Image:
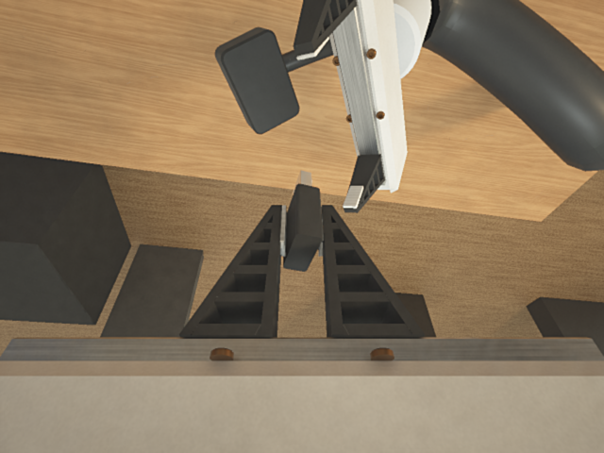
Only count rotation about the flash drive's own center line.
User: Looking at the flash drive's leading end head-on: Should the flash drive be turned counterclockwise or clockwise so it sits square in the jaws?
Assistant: clockwise

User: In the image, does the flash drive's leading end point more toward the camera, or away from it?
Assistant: away

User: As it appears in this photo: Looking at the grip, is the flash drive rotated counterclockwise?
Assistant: no

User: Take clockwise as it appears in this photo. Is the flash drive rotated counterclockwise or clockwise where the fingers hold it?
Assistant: clockwise
